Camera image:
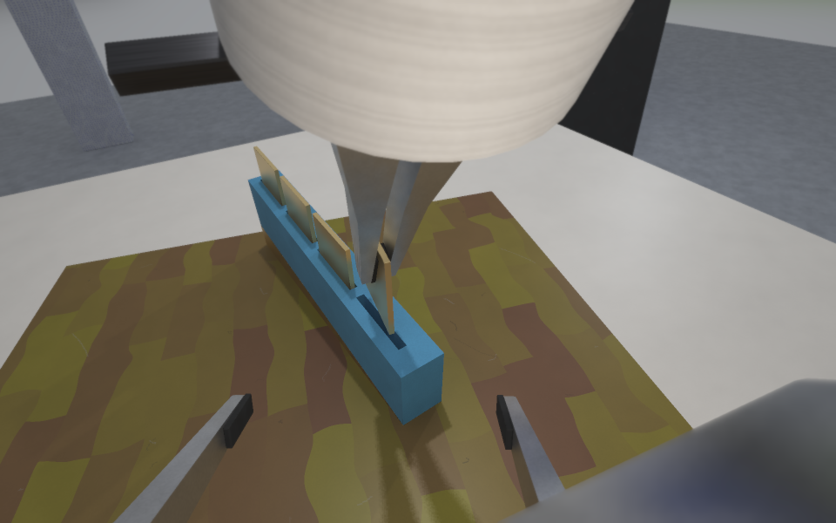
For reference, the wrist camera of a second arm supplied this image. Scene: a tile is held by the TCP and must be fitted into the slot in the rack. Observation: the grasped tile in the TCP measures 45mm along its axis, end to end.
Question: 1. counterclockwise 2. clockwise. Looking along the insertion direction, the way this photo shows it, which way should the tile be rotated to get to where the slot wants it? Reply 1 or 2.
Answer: 1

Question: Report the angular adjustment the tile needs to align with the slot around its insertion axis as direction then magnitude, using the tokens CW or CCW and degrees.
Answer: CCW 12
